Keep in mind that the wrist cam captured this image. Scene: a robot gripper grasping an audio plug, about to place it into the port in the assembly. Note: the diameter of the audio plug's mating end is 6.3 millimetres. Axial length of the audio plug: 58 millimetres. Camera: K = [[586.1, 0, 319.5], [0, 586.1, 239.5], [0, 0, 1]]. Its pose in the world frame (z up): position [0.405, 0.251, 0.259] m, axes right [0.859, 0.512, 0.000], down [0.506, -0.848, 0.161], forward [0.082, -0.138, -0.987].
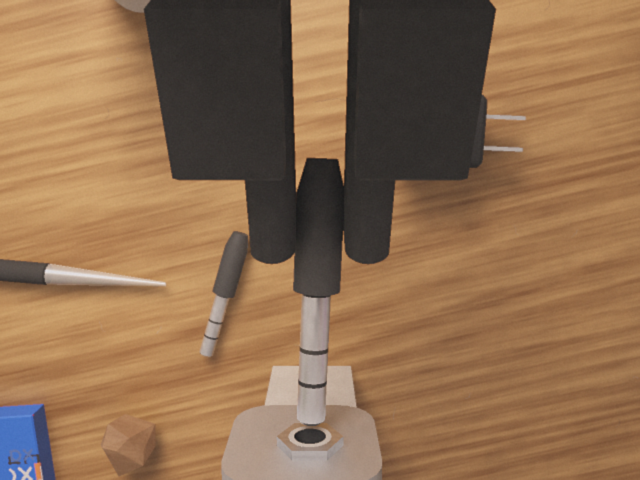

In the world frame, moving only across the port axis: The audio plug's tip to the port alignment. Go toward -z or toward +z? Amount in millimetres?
+z, 2.5 mm
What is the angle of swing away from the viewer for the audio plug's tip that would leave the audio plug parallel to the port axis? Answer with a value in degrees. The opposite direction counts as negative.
+1
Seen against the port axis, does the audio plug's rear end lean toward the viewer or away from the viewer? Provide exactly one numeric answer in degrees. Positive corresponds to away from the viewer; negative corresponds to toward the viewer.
+1
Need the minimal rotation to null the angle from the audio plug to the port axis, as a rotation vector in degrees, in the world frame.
[1, 1, 3]
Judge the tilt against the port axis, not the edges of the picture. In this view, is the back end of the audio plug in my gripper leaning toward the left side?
No
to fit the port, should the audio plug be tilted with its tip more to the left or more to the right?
right
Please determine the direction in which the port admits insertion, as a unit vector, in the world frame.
[0.51, -0.86, 0.00]
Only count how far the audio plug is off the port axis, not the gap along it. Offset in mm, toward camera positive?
-2.5 mm
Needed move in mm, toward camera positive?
2.5 mm
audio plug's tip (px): (310, 421)
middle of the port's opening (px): (310, 436)
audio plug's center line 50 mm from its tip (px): (320, 198)
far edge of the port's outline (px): (310, 428)
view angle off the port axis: 62°
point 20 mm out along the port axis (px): (309, 349)
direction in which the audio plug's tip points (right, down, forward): [-0.04, 0.99, 0.13]
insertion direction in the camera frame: [0.00, 0.99, 0.16]
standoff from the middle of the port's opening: 2.2 mm
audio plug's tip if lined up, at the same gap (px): (309, 427)
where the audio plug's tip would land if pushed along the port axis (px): (310, 430)
